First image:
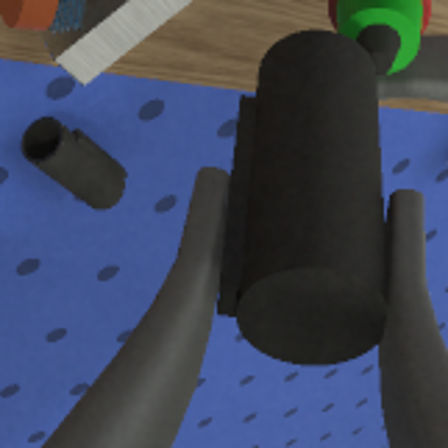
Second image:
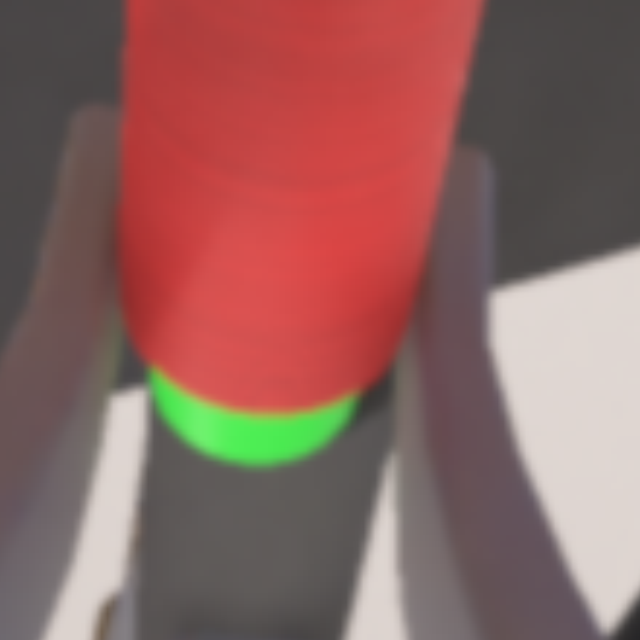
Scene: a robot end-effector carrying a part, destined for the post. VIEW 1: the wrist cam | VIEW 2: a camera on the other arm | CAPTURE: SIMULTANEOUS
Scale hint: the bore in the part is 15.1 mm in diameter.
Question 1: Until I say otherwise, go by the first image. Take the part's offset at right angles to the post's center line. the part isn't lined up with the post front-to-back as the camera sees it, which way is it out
back, away from the camera

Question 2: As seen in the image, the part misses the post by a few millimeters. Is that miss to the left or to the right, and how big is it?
To the left, 9 mm

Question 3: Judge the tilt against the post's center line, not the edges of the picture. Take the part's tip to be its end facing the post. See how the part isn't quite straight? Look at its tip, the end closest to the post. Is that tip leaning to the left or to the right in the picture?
Left

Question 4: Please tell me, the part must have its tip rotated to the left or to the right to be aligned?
To the right.

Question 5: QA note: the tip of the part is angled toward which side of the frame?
Left
